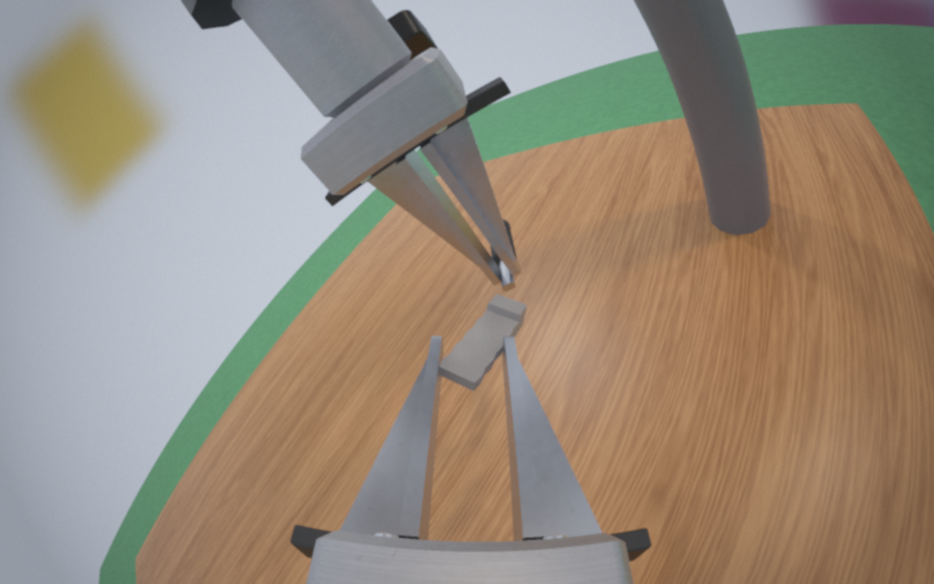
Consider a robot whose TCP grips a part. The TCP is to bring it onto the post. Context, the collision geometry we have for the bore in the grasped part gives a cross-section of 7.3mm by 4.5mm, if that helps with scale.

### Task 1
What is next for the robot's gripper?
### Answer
Tilt the part's back end 26° right and 11° farther from the camera, pivoting on its leading end. Turn it 31° counterclockwise, as seen from its back end. Move the part 1.2 mm right and 1.9 mm closer to the camera. Then push it straight on.

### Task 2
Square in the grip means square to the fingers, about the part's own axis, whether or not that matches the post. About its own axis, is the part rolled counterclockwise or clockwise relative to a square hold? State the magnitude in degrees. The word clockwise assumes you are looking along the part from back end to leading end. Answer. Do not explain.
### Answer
clockwise, 6°

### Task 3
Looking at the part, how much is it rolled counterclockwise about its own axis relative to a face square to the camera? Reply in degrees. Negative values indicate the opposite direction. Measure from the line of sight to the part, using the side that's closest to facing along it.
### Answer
21
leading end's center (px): (509, 310)
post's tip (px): (508, 287)
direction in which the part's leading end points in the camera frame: [0.47, -0.45, 0.76]

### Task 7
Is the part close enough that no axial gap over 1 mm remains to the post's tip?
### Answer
no
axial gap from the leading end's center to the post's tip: 15.5 mm
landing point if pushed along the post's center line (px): (506, 290)
